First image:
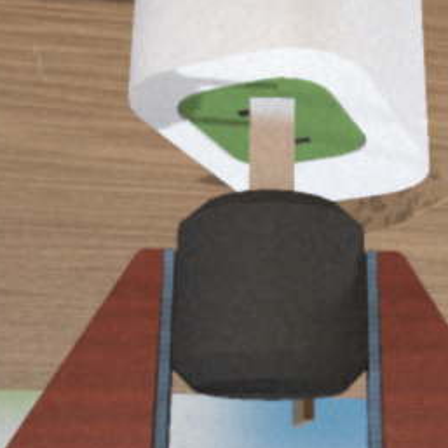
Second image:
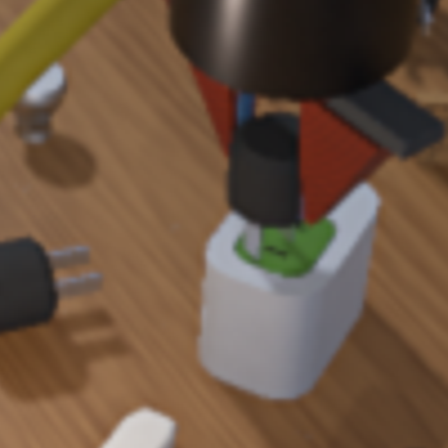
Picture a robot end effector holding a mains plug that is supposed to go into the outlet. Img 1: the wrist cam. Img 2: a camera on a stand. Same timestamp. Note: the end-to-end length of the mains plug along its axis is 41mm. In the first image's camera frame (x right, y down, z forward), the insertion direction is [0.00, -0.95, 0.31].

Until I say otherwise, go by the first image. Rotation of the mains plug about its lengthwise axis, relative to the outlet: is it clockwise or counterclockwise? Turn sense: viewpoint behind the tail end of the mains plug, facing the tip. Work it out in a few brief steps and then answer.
Across its tip, its midline runs from (251, 117) to (293, 117)
Matched to the outlet, that would run from (253, 120) to (291, 114)
So it's rolled about 24° clockwise
=> Clockwise
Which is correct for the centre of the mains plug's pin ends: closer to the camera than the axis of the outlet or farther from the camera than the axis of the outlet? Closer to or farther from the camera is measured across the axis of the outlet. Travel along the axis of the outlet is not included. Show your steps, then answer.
The first image: tip at (272, 117), outlet at (275, 127)
The second image: tip at (268, 244), outlet at (285, 238)
Let g be the gap along the axis, d the offset away from the first image's camera, and s the offset to the right in the first image
s ≈ -0.5 mm
In the first image it looks -1.4 mm out along the axis: 0.91 g + 0.42 d = -1.4
In the second image it looks -4.6 mm across the axis (right is positive): 0.7 d - 0.71 s = -4.6
Solving: g = 1.7 mm, d = -7.1 mm
=> Closer
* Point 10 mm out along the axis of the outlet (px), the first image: (274, 186)
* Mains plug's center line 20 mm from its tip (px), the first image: (270, 244)
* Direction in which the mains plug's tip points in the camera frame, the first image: [0.00, -0.95, 0.31]
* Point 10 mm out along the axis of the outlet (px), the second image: (288, 212)
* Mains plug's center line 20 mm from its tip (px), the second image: (274, 192)
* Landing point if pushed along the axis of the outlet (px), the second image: (268, 249)
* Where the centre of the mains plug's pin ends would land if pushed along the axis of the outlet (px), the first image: (272, 107)
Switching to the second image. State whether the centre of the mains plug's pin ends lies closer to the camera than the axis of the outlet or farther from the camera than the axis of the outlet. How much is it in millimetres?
5.3 mm closer
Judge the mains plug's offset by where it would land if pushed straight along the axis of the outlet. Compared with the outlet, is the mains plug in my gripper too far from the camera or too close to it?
It's too close to the camera.
